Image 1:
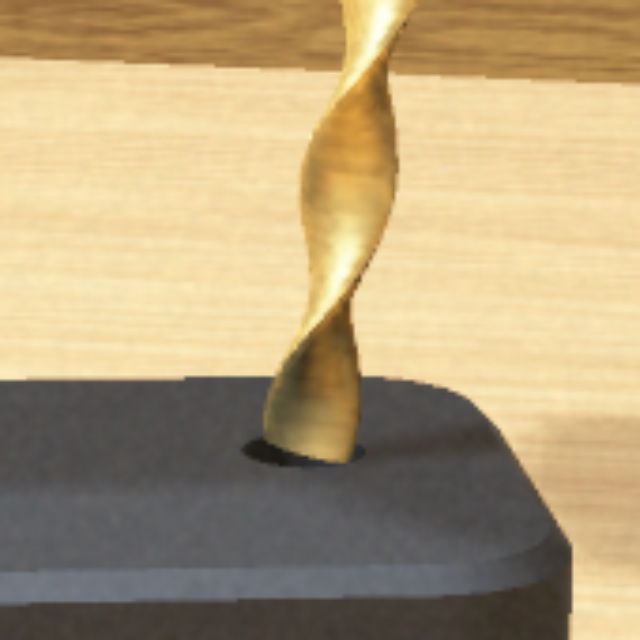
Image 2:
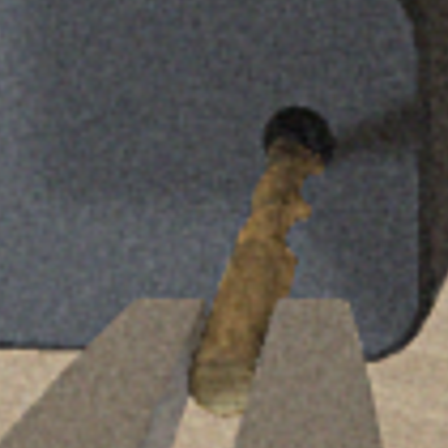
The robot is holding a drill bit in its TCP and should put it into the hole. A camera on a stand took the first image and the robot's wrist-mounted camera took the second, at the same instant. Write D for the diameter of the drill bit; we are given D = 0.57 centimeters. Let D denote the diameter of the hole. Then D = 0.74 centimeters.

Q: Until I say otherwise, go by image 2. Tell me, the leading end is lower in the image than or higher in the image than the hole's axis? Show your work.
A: Leading end at (297, 156), hole at (298, 141)
Gap along the axis ≈ 0.5 mm
Pushed straight in, it lands at (298, 155)
Its miss has a component of 14.2 px toward the bottom of the picture
Scale that way ≈ 9.76 px/mm
Offset = 14.2 / 9.76 = 1.5 mm
=> lower
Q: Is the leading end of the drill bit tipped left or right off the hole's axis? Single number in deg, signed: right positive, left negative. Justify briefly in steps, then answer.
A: Leading end at (297, 156)
50 mm back along its center line: (239, 337)
If it were straight, that would be at (158, 328)
The difference has a component of 78.9 px right
At about 12.47 px/mm, that's 78.9 / 12.47 = 6.3 mm
Its tail end leans asin(6.3 / 50) = 7° that way, so its leading end points left
=> -7
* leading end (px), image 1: (307, 449)
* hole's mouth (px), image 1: (303, 450)
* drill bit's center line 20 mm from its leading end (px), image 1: (358, 119)
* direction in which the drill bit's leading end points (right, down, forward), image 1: [-0.14, 0.97, 0.22]
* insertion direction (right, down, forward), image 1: [-0.02, 0.98, 0.22]
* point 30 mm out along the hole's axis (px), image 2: (222, 232)
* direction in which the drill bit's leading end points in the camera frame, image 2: [0.00, -0.37, 0.93]
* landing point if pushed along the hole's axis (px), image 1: (307, 457)
